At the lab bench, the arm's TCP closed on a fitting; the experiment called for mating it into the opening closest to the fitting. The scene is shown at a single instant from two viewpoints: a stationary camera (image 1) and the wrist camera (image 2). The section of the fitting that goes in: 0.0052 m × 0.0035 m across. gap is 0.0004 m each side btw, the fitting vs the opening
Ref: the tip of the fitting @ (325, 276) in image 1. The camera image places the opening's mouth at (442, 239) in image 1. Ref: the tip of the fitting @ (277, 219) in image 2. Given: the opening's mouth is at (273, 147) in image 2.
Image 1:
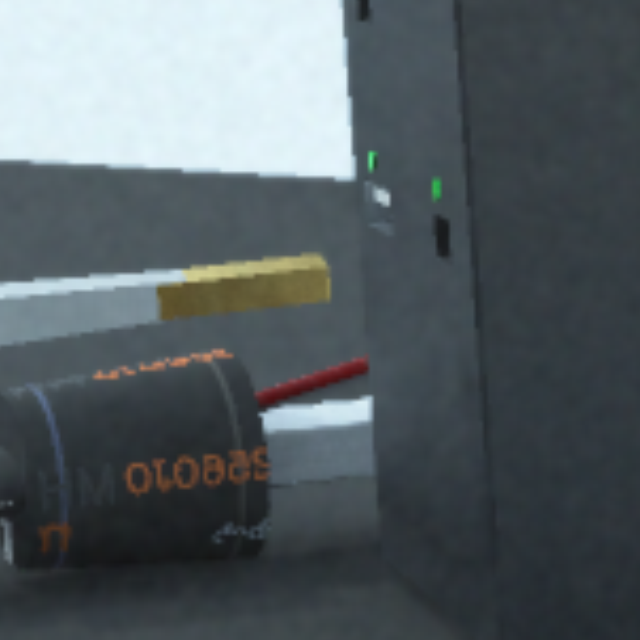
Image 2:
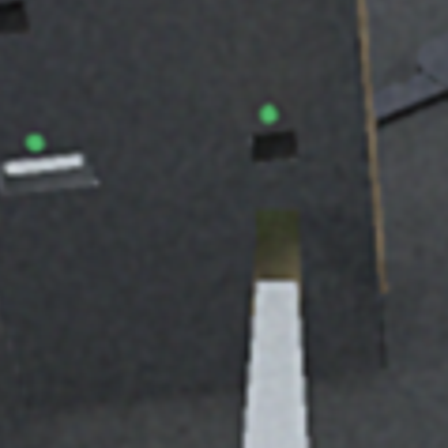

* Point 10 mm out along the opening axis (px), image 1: (342, 248)
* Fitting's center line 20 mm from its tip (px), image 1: (123, 300)
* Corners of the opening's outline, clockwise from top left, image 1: (434, 214), (448, 221), (451, 263), (437, 256)
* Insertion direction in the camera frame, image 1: [0.99, -0.09, 0.13]
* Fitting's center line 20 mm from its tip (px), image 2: (276, 330)
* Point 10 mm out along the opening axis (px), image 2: (276, 192)
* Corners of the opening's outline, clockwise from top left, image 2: (248, 135), (294, 130), (298, 158), (252, 163)
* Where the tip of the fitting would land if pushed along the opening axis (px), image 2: (273, 164)
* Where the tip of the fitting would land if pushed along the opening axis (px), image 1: (443, 265)
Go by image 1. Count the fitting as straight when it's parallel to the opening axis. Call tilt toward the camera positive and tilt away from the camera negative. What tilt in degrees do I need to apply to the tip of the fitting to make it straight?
-3°
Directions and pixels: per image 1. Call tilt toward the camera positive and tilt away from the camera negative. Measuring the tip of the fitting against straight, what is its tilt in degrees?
+3°
